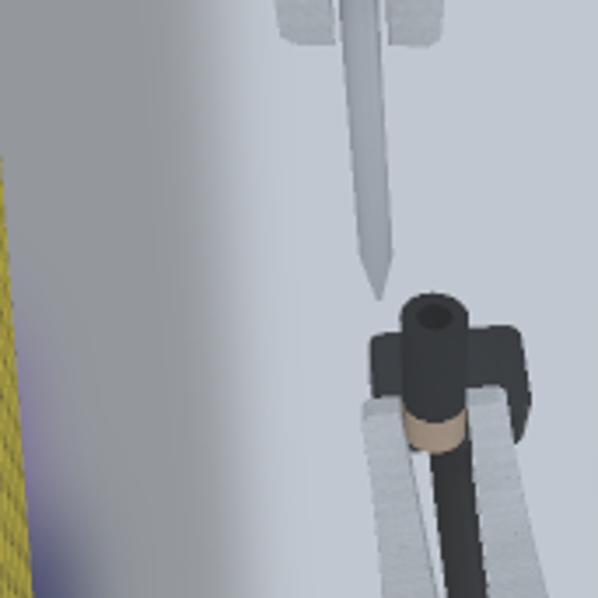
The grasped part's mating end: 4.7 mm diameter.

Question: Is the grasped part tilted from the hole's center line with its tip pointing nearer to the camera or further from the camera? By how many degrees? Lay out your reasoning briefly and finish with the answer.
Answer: If it were straight, the grasped part would be seen about 49° from end-on
It's seen about 58° from end-on
Its rear end leans 58 - 49 = 9° further from the camera, so its tip points nearer to the camera
=> 9 degrees nearer

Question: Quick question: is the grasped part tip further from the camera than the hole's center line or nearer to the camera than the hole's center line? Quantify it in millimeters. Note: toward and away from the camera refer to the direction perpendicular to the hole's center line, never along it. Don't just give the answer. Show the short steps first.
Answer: Tip at (379,299), hole at (434,317)
Gap along the axis ≈ 0.8 mm
Pushed straight in, it lands at (379,304)
Its miss has a component of 12.5 px further from the camera
Scale that way ≈ 4.84 px/mm
Offset = 12.5 / 4.84 = 2.6 mm
=> 2.6 mm further

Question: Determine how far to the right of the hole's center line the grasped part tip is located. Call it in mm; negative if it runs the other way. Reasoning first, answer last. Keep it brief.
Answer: Tip at (379,299), hole at (434,317)
Gap along the axis ≈ 0.8 mm
Pushed straight in, it lands at (379,304)
Its miss has a component of 54.6 px to the left
Scale that way ≈ 6.87 px/mm
Offset = 54.6 / 6.87 = 7.9 mm
=> -7.9
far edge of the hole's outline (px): (433,304)
